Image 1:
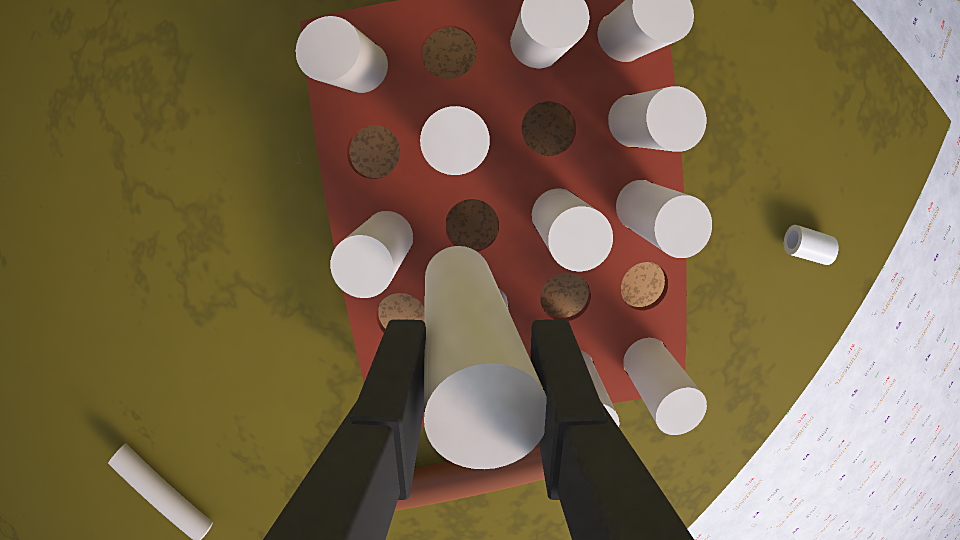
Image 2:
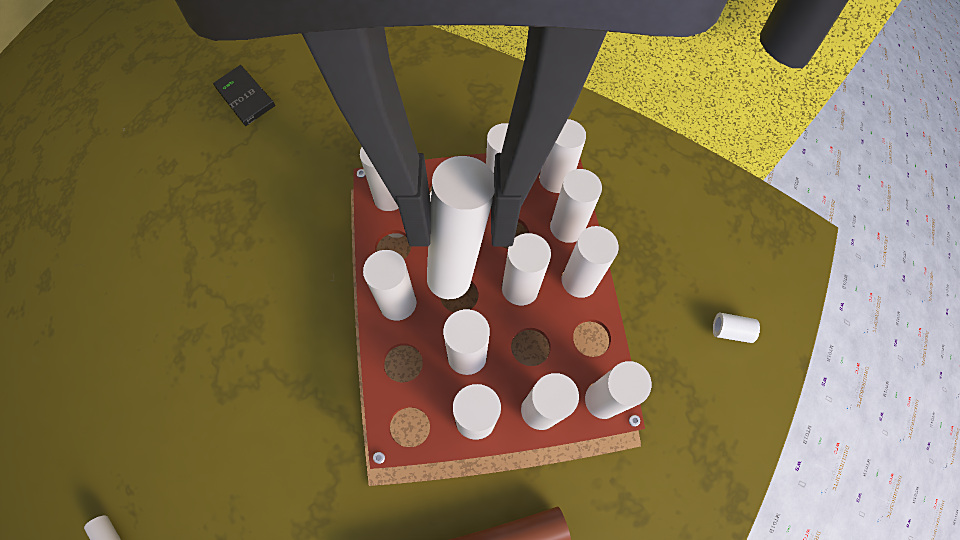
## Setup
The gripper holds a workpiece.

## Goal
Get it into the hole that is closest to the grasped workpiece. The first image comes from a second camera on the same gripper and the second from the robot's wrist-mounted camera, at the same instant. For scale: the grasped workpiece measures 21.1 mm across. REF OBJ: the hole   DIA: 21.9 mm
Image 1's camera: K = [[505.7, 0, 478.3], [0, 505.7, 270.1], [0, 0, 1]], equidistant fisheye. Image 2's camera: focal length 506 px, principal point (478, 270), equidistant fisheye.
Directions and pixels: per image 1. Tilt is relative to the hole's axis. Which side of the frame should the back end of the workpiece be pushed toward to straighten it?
Left
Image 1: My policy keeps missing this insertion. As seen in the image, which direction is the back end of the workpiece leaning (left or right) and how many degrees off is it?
Right, 6 degrees
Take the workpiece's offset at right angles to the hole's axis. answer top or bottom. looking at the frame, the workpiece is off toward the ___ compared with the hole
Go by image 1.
bottom
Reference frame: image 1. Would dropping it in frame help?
No
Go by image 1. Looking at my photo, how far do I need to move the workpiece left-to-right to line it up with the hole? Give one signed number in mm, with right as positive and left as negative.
+4.1 mm
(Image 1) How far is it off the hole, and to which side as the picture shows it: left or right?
4.1 mm to the left
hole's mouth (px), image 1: (472, 225)
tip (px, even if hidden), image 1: (457, 277)
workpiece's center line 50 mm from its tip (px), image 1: (470, 337)
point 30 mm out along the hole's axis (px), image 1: (470, 241)
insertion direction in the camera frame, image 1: [0.00, -0.27, 0.96]
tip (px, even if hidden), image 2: (448, 279)
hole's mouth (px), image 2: (459, 294)
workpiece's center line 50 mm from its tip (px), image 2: (456, 231)
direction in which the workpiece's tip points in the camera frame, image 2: [-0.11, 0.39, 0.91]
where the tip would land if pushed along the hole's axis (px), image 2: (451, 309)
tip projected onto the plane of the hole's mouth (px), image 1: (462, 246)
